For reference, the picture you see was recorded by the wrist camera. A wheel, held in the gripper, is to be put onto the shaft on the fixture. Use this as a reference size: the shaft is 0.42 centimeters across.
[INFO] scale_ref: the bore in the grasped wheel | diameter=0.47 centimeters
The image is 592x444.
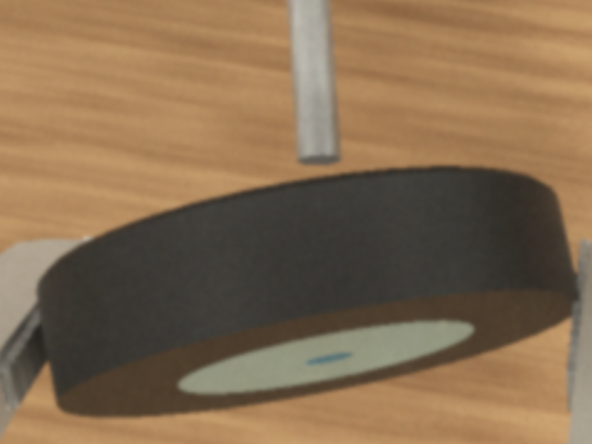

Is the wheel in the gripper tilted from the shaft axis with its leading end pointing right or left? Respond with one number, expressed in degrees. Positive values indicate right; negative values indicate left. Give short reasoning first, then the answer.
Leading end at (306, 243)
10 mm back along its center line: (326, 343)
If it were straight, that would be at (312, 345)
The difference has a component of 13.6 px right
At about 10.6 px/mm, that's 13.6 / 10.6 = 1.3 mm
Its back end leans asin(1.3 / 10) = 7° that way, so its leading end points left
Answer: -7
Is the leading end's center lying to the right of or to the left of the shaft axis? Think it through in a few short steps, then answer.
Leading end at (306, 243), shaft at (319, 160)
Gap along the axis ≈ 7.7 mm
Pushed straight on, it lands at (301, 166)
Its miss has a component of 18.8 px left
Scale that way ≈ 10.5 px/mm
Offset = 18.8 / 10.5 = 1.8 mm
Answer: left
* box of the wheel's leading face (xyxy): [34, 163, 555, 309]
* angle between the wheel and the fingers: 52 degrees
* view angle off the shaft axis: 76 degrees
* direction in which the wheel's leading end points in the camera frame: [-0.22, -0.97, 0.12]
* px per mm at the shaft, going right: 10.5
